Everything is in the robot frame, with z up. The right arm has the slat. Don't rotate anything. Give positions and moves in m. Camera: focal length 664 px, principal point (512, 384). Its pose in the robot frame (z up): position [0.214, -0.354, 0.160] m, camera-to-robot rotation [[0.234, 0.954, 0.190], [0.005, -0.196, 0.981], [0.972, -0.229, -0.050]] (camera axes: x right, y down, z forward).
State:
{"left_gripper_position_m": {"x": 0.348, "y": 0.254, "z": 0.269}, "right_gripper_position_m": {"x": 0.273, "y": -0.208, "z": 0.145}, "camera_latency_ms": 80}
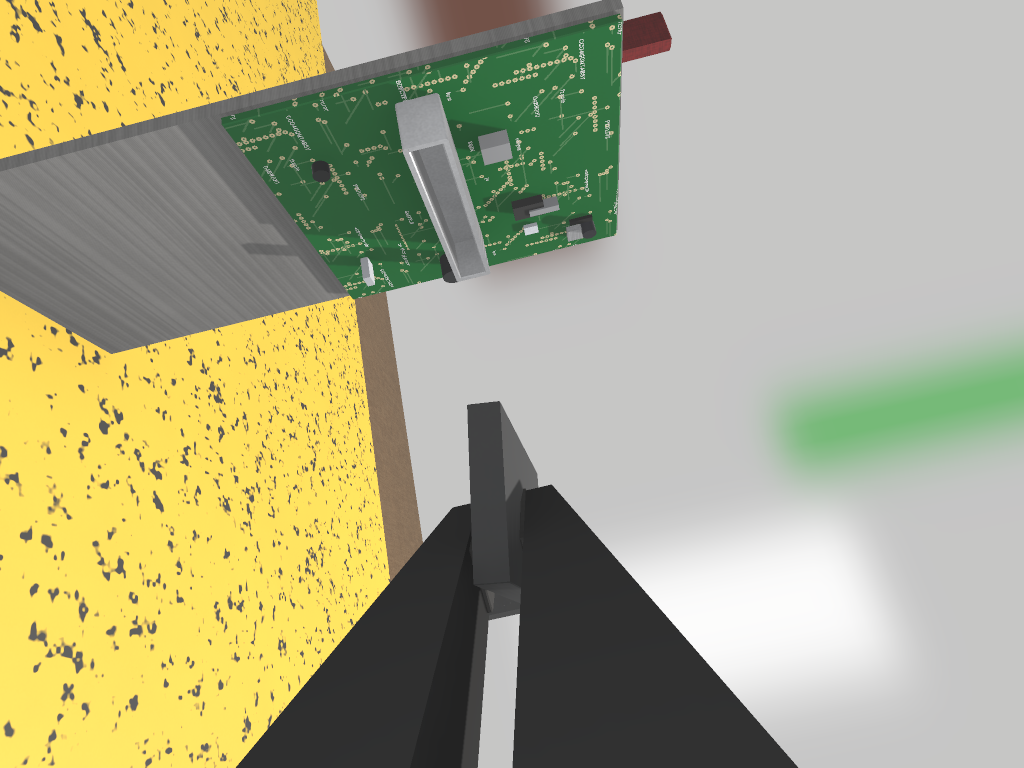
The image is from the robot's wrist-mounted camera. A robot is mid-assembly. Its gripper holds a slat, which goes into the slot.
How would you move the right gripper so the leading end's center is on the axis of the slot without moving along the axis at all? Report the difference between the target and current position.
{"x": 0.003, "y": 0.005, "z": -0.003}
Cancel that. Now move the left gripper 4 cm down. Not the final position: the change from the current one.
{"x": 0.000, "y": 0.000, "z": -0.040}
